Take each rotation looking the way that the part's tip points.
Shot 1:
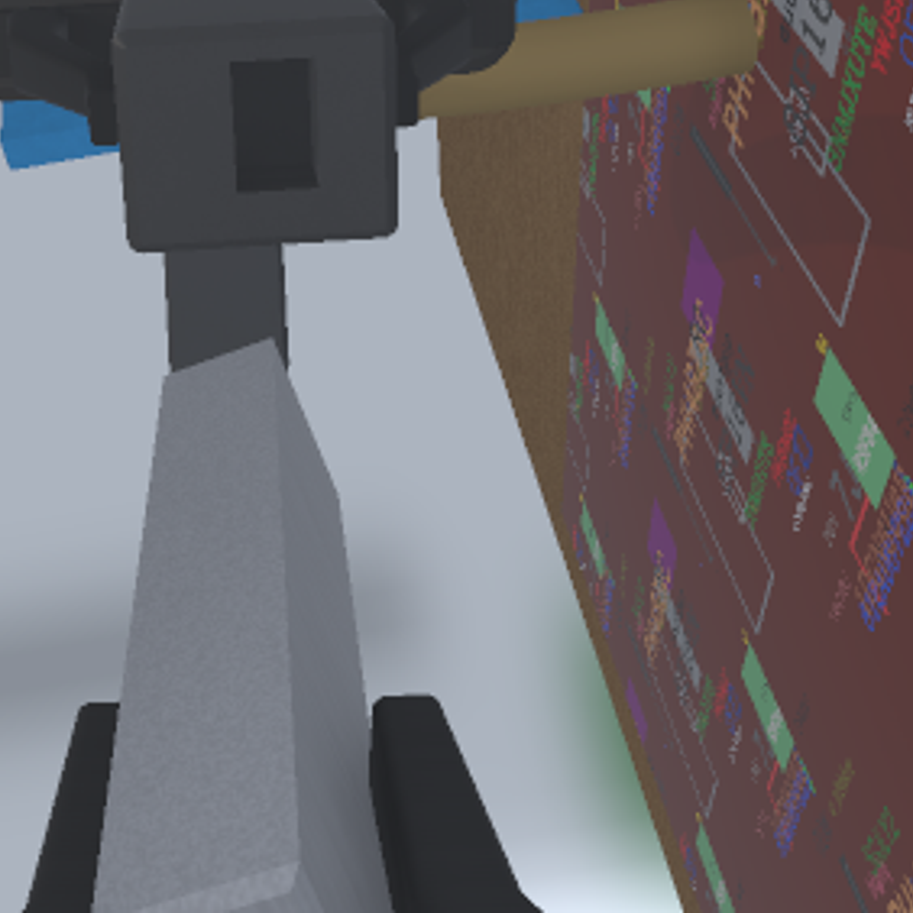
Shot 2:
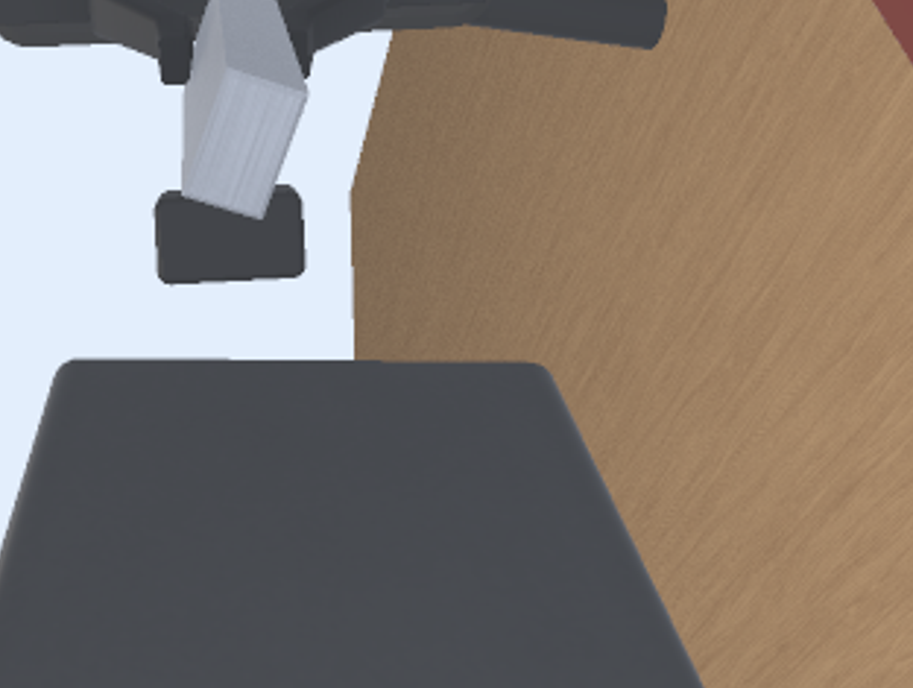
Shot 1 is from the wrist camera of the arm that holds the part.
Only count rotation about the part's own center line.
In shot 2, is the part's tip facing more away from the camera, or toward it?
Toward
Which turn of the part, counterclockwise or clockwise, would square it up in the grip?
Clockwise
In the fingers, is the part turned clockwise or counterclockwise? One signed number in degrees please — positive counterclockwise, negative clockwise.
22
